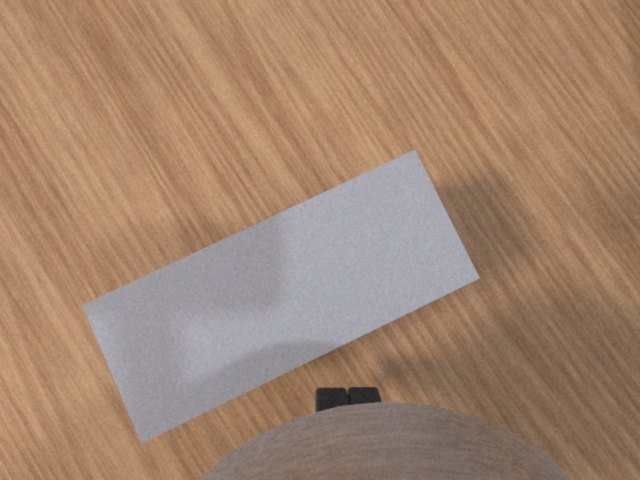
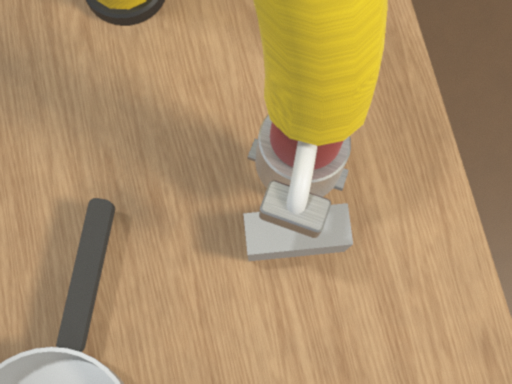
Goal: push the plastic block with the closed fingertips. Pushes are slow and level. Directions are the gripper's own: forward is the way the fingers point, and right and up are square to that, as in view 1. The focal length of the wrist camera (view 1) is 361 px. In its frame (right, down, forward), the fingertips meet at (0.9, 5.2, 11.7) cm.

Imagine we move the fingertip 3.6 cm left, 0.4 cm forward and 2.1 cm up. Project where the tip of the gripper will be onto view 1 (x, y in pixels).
(236, 336)

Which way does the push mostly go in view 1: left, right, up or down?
left

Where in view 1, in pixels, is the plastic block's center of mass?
(290, 285)

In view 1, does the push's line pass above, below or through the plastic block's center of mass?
Below it

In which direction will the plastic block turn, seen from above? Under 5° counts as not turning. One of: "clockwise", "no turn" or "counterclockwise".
clockwise
